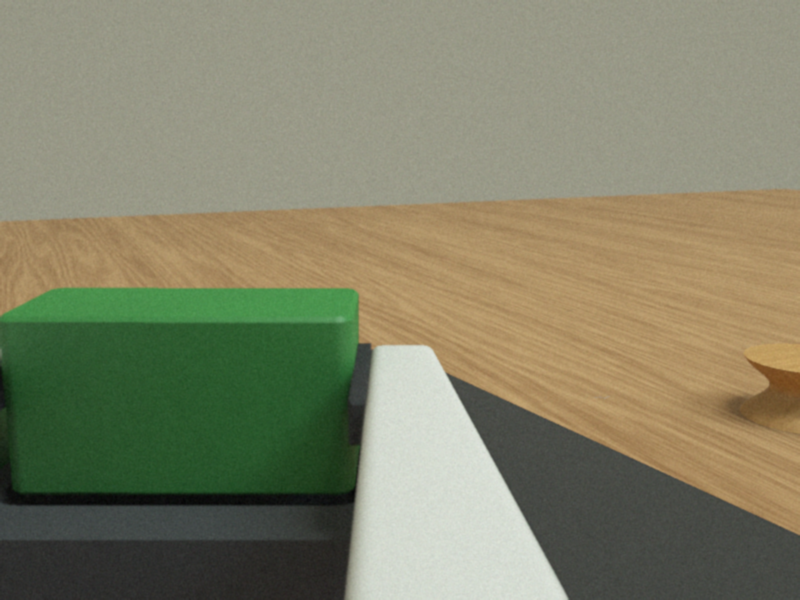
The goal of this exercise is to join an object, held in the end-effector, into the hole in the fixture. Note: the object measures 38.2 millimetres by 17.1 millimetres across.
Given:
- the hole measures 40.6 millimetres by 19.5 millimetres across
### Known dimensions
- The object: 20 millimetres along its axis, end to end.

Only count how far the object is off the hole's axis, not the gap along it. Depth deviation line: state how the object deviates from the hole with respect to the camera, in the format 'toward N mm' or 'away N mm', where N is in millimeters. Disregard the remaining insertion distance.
away 0.8 mm
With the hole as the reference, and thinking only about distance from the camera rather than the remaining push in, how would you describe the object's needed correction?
Closer to the camera
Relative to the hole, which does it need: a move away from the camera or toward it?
toward
